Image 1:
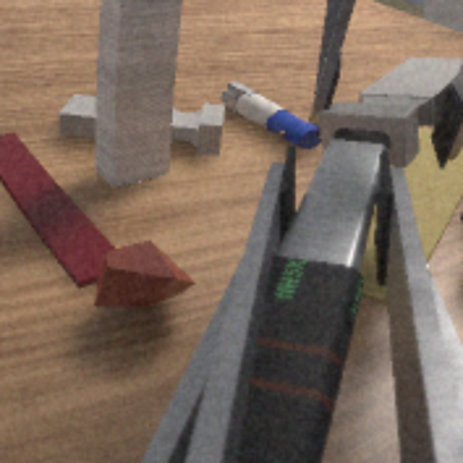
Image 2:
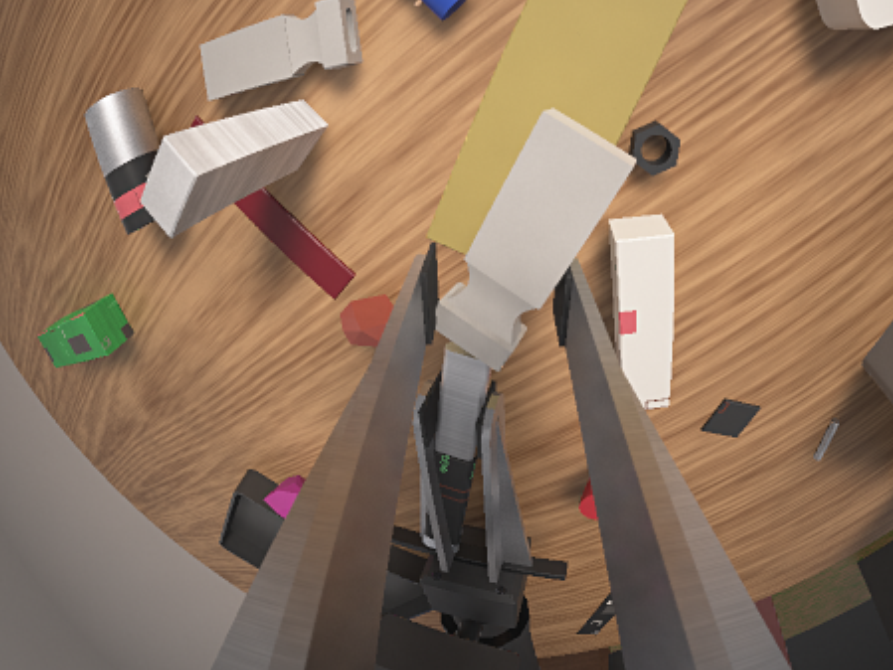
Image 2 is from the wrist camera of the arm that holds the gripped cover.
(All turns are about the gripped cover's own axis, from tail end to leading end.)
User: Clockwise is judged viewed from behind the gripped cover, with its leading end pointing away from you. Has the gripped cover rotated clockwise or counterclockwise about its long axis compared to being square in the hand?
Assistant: clockwise
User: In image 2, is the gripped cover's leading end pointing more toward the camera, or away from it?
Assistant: away
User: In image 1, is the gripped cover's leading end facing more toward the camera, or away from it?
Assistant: toward
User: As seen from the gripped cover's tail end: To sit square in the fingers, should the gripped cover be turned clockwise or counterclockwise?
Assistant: counterclockwise
